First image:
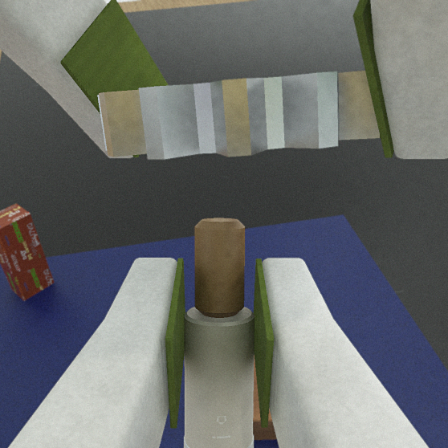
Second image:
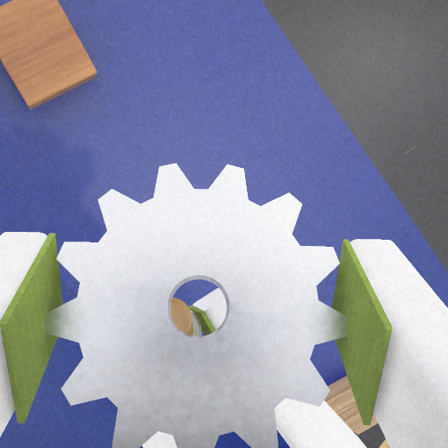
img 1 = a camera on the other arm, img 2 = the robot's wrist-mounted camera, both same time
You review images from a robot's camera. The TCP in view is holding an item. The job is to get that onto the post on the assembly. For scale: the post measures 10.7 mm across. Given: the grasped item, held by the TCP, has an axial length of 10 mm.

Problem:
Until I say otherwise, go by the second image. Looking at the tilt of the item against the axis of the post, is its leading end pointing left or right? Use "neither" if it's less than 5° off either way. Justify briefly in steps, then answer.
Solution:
Leading end at [198, 307]
10 mm back along its center line: [198, 306]
If it were straight, that would be at [198, 296]
The difference has a component of 0.5 px right
At about 5.46 px/mm, that's 0.5 / 5.46 = 0.1 mm
Its tail end leans asin(0.1 / 10) = 1° that way, so its leading end points left
So: neither

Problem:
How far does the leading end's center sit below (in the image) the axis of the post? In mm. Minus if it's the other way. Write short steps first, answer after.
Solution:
Leading end at [198, 307], post at [169, 318]
Gap along the axis ≈ 16.7 mm
Pushed straight on, it lands at [198, 322]
Its miss has a component of 3.3 px down in the image
Scale that way ≈ 4.38 px/mm
Offset = 3.3 / 4.38 = 0.8 mm
So: 0.8

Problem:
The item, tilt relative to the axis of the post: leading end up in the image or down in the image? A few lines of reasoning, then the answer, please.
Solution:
Leading end at [198, 307]
10 mm back along its center line: [198, 306]
If it were straight, that would be at [198, 296]
The difference has a component of 9.6 px down in the image
At about 5.44 px/mm, that's 9.6 / 5.44 = 1.8 mm
Its tail end leans asin(1.8 / 10) = 10° that way, so its leading end points up in the image
So: Up

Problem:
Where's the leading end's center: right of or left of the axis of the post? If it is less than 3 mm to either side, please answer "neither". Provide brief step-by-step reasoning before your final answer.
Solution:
Leading end at [198, 307], post at [169, 318]
Gap along the axis ≈ 16.7 mm
Pushed straight on, it lands at [198, 322]
Its miss has a component of 29.9 px right
Scale that way ≈ 4.33 px/mm
Offset = 29.9 / 4.33 = 6.9 mm
So: Right
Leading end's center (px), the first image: [247, 138]
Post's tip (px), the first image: [219, 219]
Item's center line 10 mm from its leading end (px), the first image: [243, 85]
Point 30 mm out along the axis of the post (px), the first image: [220, 72]
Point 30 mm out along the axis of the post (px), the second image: [159, 287]
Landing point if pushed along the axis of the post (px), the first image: [246, 222]

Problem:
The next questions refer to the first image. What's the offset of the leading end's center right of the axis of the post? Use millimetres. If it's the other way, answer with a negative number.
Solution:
5.5

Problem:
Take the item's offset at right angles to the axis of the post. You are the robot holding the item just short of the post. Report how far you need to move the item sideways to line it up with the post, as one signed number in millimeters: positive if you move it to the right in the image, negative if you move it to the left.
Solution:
-5.5 mm
